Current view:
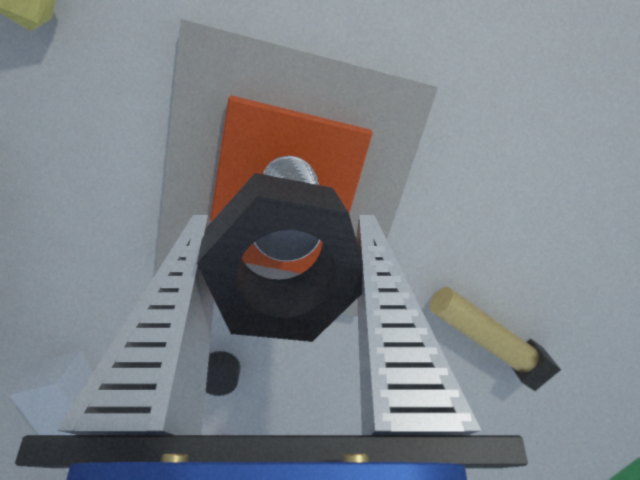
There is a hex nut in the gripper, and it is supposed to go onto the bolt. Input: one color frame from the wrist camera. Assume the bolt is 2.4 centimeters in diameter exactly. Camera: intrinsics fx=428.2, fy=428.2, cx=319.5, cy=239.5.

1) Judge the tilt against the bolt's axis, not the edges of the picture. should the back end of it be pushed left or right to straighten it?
left
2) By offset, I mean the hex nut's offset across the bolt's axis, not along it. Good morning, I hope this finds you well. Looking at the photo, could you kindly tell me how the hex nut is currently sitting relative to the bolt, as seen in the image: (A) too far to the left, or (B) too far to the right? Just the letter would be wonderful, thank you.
A
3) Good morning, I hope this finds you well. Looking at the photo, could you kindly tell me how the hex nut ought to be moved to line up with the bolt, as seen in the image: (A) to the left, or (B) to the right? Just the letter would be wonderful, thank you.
B
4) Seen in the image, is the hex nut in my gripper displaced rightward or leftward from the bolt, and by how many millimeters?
Leftward, 1 mm
